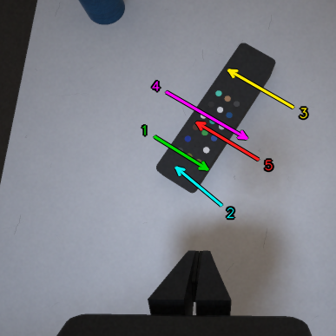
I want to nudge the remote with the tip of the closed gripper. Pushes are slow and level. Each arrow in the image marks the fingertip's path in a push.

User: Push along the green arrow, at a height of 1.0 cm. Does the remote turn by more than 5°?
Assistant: Yes.
